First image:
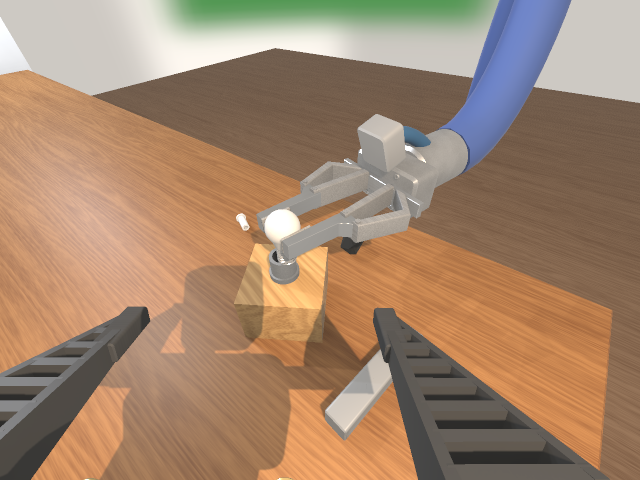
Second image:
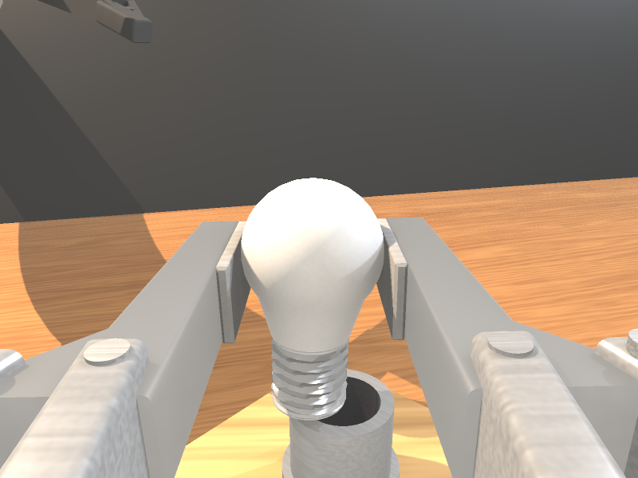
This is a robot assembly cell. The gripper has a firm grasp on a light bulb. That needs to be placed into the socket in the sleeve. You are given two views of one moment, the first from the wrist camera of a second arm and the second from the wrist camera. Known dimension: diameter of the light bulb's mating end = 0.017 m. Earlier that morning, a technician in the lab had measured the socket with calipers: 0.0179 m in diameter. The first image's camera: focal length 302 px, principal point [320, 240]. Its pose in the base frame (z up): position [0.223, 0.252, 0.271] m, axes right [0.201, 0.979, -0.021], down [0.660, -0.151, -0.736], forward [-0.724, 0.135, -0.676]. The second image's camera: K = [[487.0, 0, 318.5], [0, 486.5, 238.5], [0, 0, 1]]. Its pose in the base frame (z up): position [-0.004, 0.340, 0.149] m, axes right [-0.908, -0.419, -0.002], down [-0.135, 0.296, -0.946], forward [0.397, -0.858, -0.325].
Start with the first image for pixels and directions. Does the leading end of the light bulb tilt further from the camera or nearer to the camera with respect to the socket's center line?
nearer
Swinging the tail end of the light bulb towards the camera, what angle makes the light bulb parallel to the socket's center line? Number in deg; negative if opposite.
+2
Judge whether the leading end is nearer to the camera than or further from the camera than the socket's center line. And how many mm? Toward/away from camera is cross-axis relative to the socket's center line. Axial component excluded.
6.2 mm nearer
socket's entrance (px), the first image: [282, 255]
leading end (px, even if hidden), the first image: [287, 258]
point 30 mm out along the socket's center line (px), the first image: [278, 230]
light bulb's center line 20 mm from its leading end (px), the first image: [284, 241]
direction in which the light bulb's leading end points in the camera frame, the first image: [0.04, 0.75, 0.66]
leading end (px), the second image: [308, 397]
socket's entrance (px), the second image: [341, 399]
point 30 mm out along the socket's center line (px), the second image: [343, 278]
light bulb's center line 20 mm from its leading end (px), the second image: [310, 317]
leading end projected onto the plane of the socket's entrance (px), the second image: [308, 402]
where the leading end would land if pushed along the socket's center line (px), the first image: [287, 259]
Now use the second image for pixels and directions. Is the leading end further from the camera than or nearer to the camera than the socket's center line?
nearer
